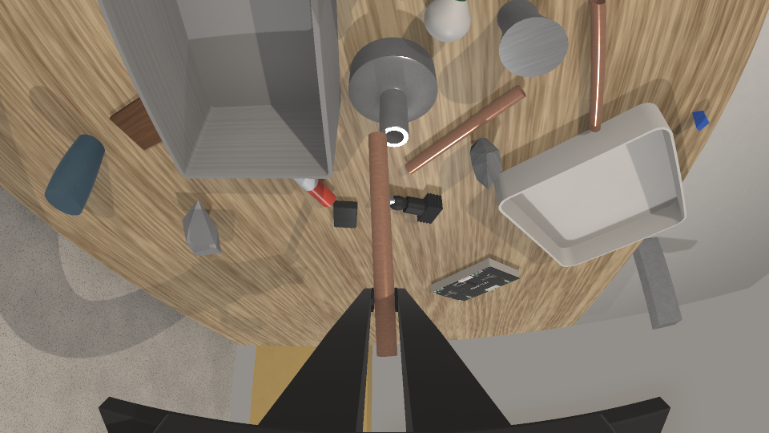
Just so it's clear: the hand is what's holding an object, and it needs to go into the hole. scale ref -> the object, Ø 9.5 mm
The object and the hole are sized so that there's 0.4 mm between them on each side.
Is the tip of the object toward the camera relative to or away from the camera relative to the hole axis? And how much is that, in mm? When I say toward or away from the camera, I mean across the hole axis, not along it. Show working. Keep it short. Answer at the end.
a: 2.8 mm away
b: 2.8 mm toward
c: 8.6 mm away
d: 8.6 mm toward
Tip at (377,135), hole at (394,137)
Gap along the axis ≈ 1.6 mm
Pushed straight in, it lands at (377,133)
Its miss has a component of 3.7 px toward the camera
Scale that way ≈ 1.34 px/mm
Offset = 3.7 / 1.34 = 2.8 mm
So: b
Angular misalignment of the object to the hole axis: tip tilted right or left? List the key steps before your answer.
Tip at (377,135)
50 mm back along its center line: (381,230)
If it were straight, that would be at (376,217)
The difference has a component of 4.7 px right
At about 2.19 px/mm, that's 4.7 / 2.19 = 2.1 mm
Its tail end leans asin(2.1 / 50) = 2° that way, so its tip points left
So: left
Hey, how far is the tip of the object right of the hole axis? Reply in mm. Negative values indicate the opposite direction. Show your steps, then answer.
Tip at (377,135), hole at (394,137)
Gap along the axis ≈ 1.6 mm
Pushed straight in, it lands at (377,133)
Its miss has a component of 16.7 px left
Scale that way ≈ 1.92 px/mm
Offset = 16.7 / 1.92 = 8.7 mm
So: -8.7
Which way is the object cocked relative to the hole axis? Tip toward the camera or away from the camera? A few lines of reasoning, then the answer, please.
If it were straight, the object would be seen about 46° from end-on
It's seen about 63° from end-on
Its tail end leans 63 - 46 = 17° away from the camera, so its tip points toward the camera
So: toward
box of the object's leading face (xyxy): [368, 131, 386, 139]
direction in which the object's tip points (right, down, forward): [-0.04, -0.96, 0.26]
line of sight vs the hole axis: 46°
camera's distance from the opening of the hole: 20.3 cm
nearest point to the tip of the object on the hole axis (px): (394,139)
